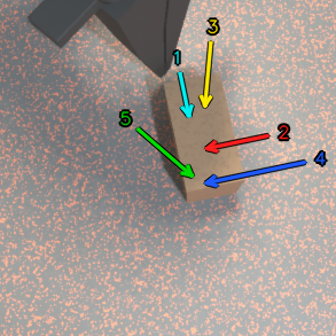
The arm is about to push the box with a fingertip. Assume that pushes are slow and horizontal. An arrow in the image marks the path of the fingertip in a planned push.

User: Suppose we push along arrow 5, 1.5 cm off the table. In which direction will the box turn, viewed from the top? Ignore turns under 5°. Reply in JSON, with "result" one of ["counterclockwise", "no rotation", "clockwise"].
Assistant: {"result": "counterclockwise"}
